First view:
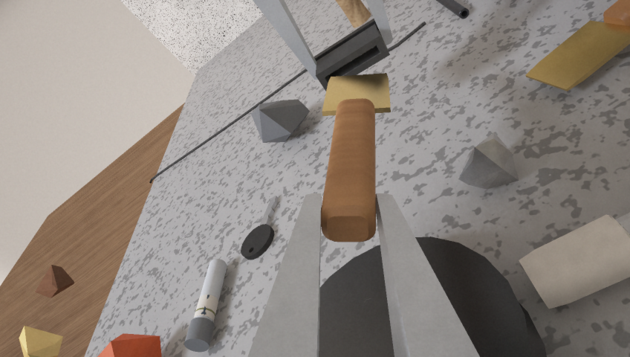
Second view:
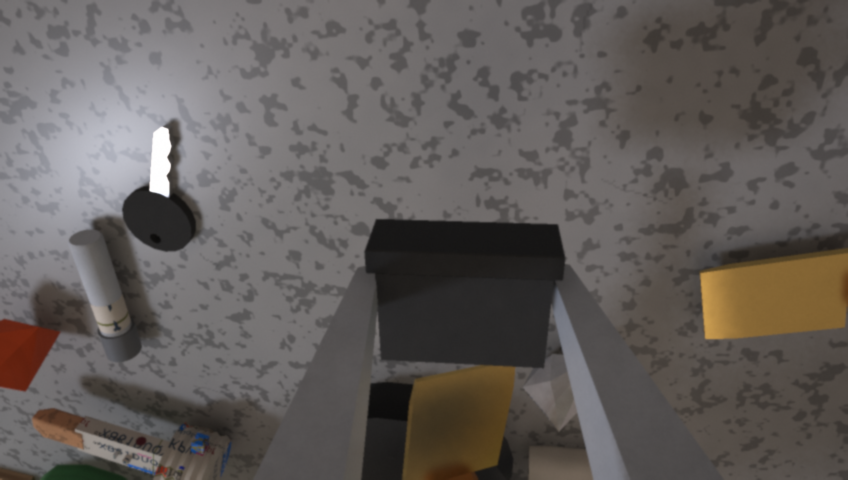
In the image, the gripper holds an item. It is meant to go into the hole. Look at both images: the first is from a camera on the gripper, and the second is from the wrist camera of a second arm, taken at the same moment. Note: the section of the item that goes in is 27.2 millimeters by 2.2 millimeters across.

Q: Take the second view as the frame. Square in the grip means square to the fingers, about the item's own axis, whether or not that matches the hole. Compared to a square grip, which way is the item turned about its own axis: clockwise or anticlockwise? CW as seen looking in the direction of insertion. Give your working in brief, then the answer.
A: Across its tip, its midline runs from [415, 380] to [514, 359]
Square in the fingers, that would run from [418, 384] to [512, 356]
So it's rolled about 6° anticlockwise
Answer: Anticlockwise
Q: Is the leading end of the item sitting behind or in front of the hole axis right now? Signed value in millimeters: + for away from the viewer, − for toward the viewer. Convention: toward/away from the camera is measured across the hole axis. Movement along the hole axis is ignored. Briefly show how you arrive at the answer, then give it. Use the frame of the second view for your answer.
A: The second view: tip at [466, 369], hole at [462, 348]
The first view: tip at [358, 75], hole at [352, 65]
Let g be the gap along the axis, d the offset away from the second view's camera, and s the offset to the right in the second view
s ≈ 1.2 mm
In the second view it looks 5.0 mm out along the axis: 0.77 g - 0.64 d = 5.0
In the first view it looks 5.3 mm out along the axis: 0.31 g + 0.89 d - 0.34 s = 5.3
Solving: g = 9.2 mm, d = 3.2 mm
Answer: 3.2
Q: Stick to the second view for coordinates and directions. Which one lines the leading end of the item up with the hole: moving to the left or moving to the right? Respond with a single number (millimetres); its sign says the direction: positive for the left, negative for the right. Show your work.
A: Tip at [466, 369], hole at [462, 348]
Gap along the axis ≈ 9.2 mm
Pushed straight in, it lands at [467, 339]
Its miss has a component of 5.1 px to the right
Scale that way ≈ 4.4 px/mm
Offset = 5.1 / 4.4 = 1.2 mm
Answer: 1.2
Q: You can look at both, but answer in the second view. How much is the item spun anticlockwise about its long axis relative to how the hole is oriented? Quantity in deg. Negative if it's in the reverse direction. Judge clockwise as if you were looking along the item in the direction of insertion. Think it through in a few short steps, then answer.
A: Across its tip, its midline runs from [415, 380] to [514, 359]
Matched to the hole, that would run from [412, 362] to [521, 376]
So it's rolled about 27° clockwise
Answer: -27
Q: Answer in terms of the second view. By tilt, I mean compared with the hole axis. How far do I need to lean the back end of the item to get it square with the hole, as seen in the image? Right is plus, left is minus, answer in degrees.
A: 6°
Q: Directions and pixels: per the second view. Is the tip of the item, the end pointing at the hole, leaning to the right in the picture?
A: Yes
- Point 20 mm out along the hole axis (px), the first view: [354, 79]
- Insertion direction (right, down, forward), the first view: [0.02, -0.53, 0.84]
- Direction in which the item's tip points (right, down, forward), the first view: [0.11, -0.57, 0.81]
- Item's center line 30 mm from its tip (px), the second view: [453, 455]
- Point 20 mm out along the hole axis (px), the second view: [461, 412]
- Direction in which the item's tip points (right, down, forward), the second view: [0.08, -0.86, -0.50]
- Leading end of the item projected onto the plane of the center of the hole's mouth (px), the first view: [357, 69]
